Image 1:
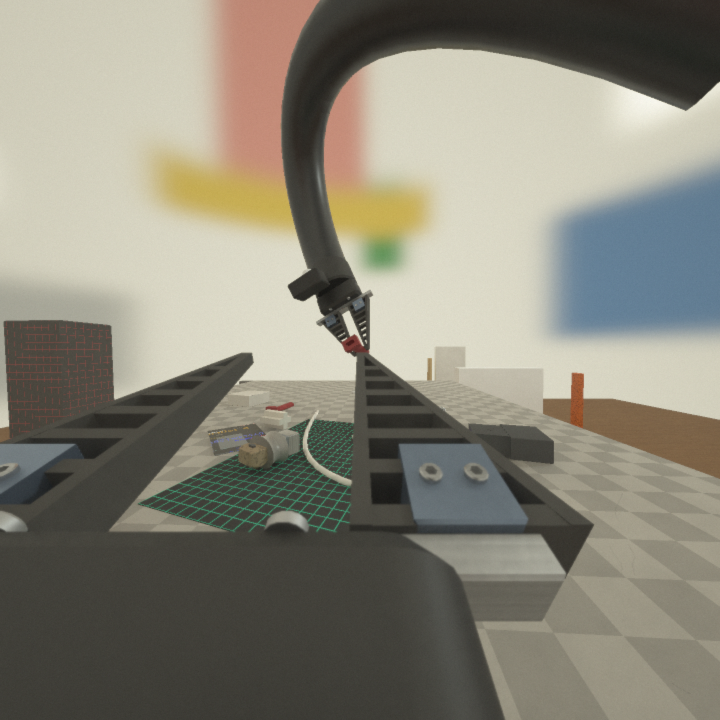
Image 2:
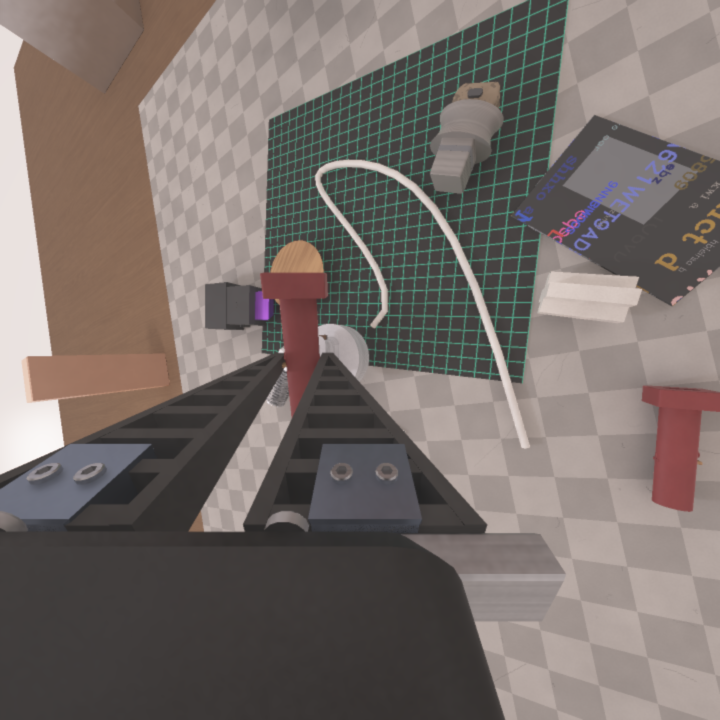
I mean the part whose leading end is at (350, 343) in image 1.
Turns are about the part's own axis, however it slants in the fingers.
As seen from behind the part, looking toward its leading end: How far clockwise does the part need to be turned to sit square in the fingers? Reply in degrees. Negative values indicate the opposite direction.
-3
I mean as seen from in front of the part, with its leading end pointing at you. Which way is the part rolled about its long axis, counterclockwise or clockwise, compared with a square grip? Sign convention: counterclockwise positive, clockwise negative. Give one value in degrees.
3
